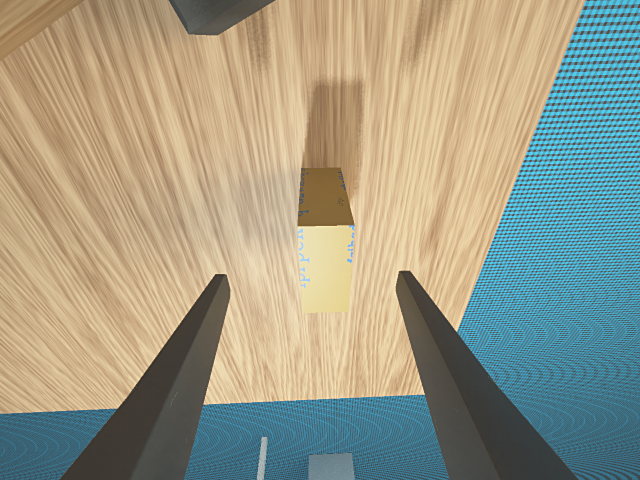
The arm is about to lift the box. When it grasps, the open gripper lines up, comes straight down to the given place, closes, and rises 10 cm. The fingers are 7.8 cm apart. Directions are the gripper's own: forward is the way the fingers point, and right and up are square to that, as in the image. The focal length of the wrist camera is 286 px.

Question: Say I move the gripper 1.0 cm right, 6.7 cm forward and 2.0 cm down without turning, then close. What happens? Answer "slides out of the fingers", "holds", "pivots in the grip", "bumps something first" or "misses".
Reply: holds

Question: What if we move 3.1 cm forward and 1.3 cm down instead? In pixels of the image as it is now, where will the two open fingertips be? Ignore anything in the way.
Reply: [245, 262] and [380, 259]

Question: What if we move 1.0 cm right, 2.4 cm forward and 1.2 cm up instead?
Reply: [255, 232] and [408, 230]

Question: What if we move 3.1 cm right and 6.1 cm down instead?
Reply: [300, 358] and [432, 354]

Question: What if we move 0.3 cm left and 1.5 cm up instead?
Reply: [216, 257] and [396, 254]

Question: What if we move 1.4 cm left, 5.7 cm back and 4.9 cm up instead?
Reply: [48, 304] and [437, 295]

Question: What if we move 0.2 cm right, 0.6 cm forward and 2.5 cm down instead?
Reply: [243, 309] and [390, 306]

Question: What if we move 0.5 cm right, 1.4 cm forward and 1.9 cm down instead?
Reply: [250, 291] and [394, 288]

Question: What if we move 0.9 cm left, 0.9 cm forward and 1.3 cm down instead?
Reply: [219, 289] and [370, 285]
